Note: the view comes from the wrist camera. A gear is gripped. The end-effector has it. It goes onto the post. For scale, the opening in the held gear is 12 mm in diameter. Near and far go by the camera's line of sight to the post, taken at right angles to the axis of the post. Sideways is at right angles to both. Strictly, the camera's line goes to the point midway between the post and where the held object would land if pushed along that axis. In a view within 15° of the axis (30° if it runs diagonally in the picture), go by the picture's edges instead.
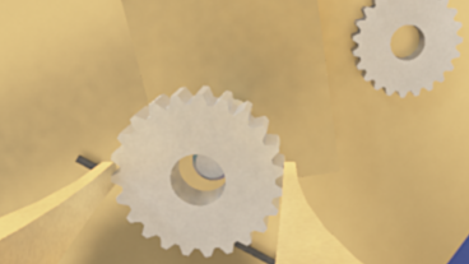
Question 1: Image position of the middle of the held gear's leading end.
(204, 166)

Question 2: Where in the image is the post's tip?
(211, 163)

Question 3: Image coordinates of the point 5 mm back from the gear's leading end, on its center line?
(200, 174)

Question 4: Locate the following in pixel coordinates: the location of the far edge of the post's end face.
(205, 176)

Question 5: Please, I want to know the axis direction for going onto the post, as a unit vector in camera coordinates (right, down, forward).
[0.00, -0.37, 0.93]

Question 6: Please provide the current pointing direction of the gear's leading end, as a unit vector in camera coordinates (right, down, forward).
[0.00, -0.37, 0.93]

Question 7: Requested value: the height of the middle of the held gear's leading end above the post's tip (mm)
2

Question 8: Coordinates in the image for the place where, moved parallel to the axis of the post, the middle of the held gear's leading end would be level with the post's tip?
(205, 164)

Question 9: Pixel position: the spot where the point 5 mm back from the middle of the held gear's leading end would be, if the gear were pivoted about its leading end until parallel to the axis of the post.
(200, 174)

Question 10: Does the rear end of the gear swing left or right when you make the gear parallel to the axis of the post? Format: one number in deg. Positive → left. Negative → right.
-0.1

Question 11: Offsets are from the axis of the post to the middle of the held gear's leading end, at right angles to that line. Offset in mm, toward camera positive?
-1 mm
